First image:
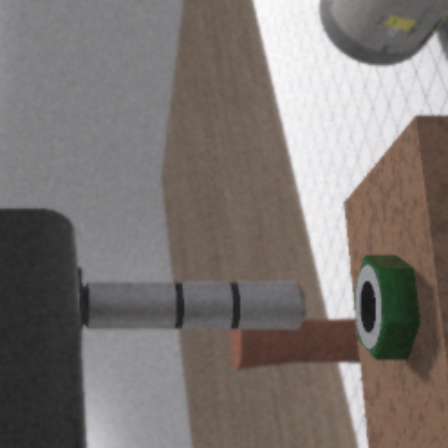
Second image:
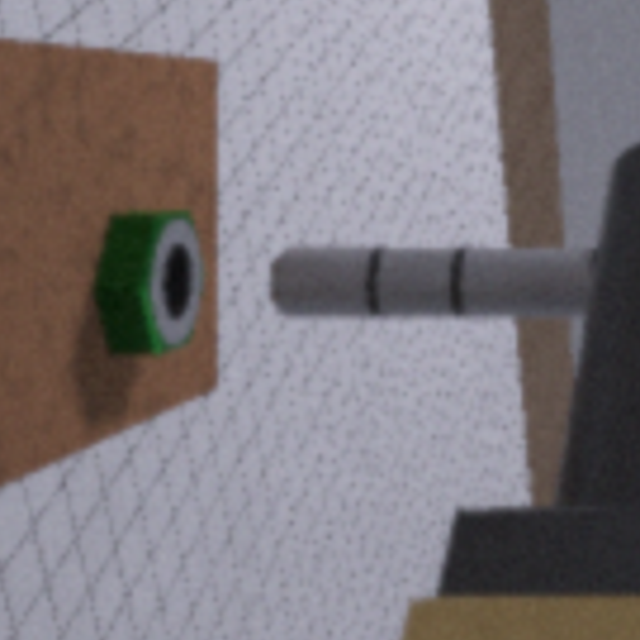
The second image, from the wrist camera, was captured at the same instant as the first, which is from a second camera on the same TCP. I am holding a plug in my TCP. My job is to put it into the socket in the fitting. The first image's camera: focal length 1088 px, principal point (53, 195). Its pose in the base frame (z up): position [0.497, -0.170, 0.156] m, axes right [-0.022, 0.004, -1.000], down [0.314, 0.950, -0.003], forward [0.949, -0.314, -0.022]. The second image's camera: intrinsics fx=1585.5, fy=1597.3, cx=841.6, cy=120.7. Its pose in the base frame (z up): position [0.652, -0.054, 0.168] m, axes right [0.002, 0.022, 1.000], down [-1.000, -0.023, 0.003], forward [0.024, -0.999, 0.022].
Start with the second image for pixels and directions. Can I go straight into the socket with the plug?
Yes. It's lined up and straight, so push it straight in.
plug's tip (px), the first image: (301, 305)
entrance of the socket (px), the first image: (368, 306)
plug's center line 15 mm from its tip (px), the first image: (191, 305)
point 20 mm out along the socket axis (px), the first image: (221, 306)
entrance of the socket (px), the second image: (177, 281)
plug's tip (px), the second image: (277, 281)
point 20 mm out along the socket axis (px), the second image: (396, 281)
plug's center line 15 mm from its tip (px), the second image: (441, 281)
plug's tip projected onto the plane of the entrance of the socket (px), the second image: (177, 281)
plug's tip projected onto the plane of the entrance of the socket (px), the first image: (368, 305)
